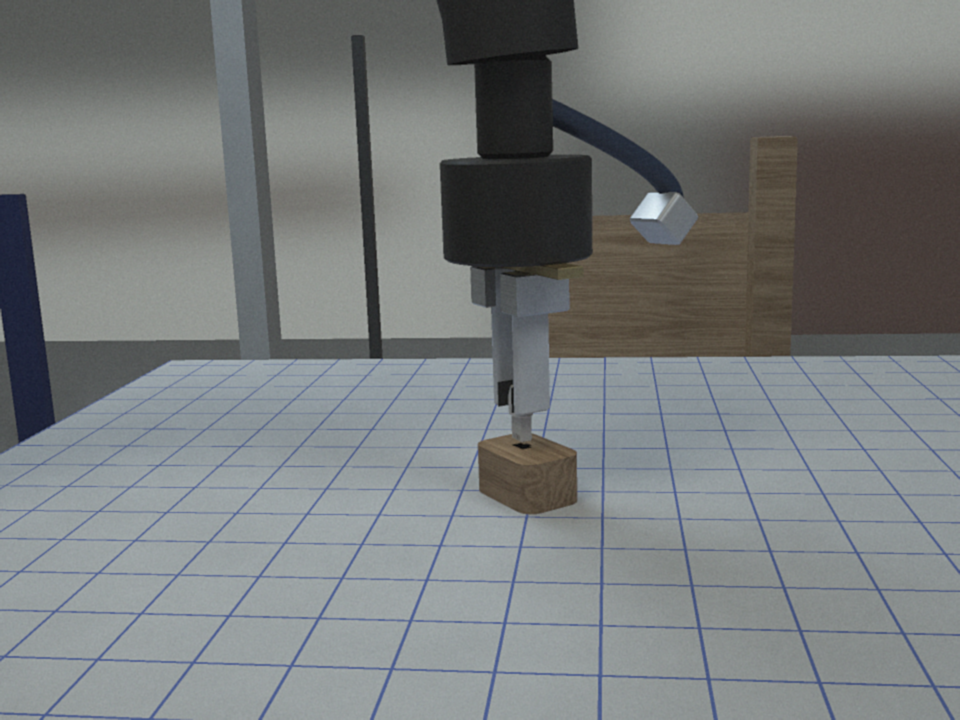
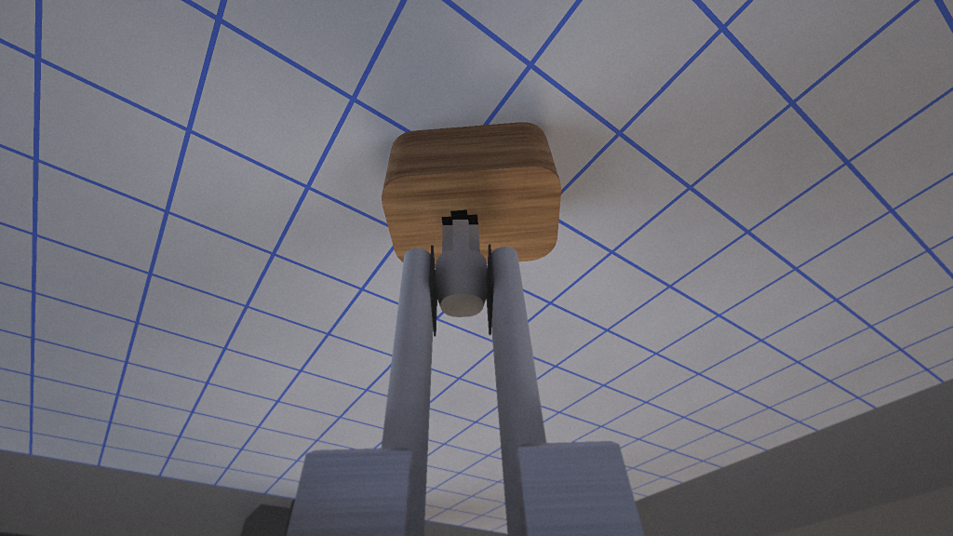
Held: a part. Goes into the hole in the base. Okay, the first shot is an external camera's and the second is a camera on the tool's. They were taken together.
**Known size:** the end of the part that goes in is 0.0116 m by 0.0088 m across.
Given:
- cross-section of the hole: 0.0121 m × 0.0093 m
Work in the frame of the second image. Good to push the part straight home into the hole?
Not yet. Turn the part 4° anticlockwise, as seen from its back end. Then slide it straight in.
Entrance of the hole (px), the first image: (521, 446)
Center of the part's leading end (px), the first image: (521, 439)
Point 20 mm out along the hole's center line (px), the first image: (520, 413)
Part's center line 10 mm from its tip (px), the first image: (521, 422)
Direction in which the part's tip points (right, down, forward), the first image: [0.03, 0.97, 0.22]
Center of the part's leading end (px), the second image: (460, 232)
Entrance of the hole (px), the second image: (460, 224)
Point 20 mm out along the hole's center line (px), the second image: (461, 265)
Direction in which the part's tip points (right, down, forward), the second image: [-0.04, -0.70, 0.71]
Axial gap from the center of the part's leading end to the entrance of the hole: 4.4 mm
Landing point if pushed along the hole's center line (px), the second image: (460, 223)
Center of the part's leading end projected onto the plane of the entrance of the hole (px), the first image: (521, 446)
